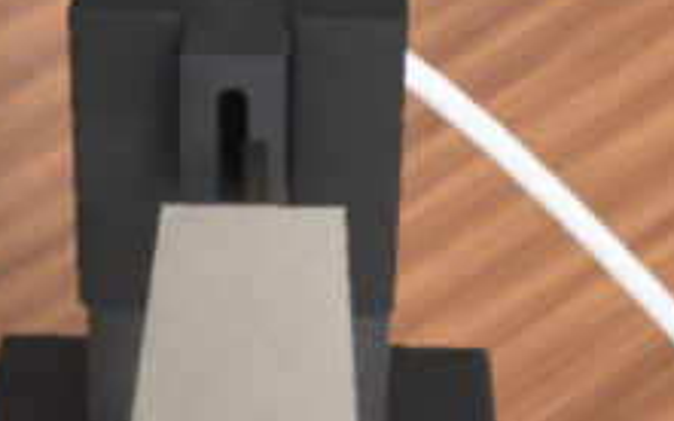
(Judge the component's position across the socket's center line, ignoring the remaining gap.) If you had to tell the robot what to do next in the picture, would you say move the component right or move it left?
I'd say move it left.
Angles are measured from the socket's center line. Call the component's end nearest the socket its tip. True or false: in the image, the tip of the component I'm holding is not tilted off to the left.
False
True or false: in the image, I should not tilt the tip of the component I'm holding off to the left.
True
